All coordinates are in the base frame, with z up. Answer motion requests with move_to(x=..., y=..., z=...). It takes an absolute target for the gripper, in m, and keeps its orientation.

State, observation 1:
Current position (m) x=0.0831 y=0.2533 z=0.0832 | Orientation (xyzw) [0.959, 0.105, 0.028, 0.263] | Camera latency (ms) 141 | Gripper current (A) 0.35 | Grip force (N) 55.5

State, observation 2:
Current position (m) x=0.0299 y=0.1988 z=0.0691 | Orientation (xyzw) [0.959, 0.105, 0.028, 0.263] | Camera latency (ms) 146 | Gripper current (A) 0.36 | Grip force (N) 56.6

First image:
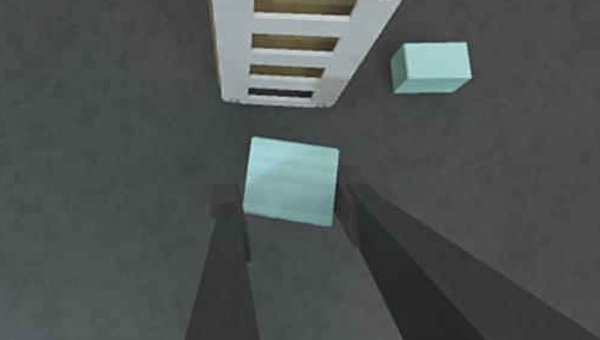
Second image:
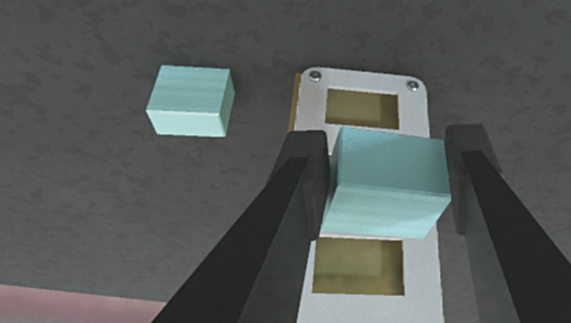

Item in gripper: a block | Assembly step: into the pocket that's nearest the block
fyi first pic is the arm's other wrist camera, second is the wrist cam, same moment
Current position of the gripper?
x=0.0299 y=0.1988 z=0.0691
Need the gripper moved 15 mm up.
move_to(x=0.0299, y=0.1988, z=0.0841)
